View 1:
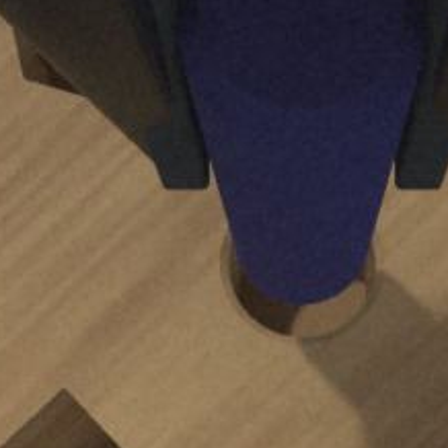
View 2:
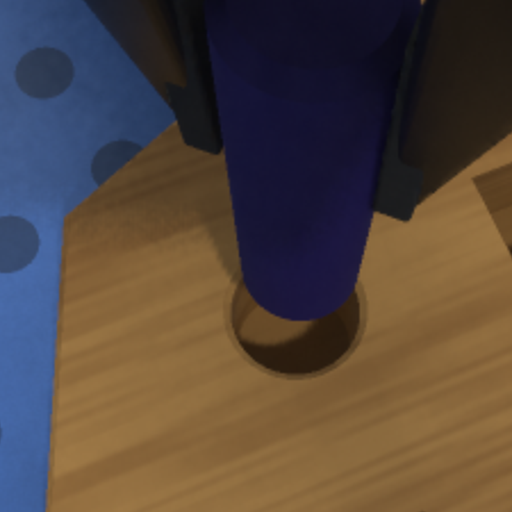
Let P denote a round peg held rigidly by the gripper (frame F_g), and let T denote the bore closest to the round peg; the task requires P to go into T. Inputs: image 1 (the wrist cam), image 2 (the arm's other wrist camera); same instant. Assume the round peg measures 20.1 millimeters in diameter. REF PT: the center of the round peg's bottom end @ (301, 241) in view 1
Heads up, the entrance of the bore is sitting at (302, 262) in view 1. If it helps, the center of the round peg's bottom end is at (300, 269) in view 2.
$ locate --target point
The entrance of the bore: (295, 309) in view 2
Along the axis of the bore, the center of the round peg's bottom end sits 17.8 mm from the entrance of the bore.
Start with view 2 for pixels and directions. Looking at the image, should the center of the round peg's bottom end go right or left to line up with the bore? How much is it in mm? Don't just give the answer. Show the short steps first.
Bottom at (300, 269), bore at (295, 309)
Gap along the axis ≈ 17.8 mm
Pushed straight in, it lands at (298, 303)
Its miss has a component of 2.2 px right
Scale that way ≈ 5.13 px/mm
Offset = 2.2 / 5.13 = 0.4 mm
Answer: left, 0.4 mm
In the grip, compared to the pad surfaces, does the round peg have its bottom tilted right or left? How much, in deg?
0°
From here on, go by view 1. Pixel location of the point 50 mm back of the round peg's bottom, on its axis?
(302, 99)
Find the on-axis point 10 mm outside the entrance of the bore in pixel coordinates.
(302, 247)
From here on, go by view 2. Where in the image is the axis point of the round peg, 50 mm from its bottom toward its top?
(308, 98)
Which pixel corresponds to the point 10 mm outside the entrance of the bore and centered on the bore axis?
(296, 291)
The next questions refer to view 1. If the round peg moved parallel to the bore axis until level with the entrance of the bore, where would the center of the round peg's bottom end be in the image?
(301, 269)
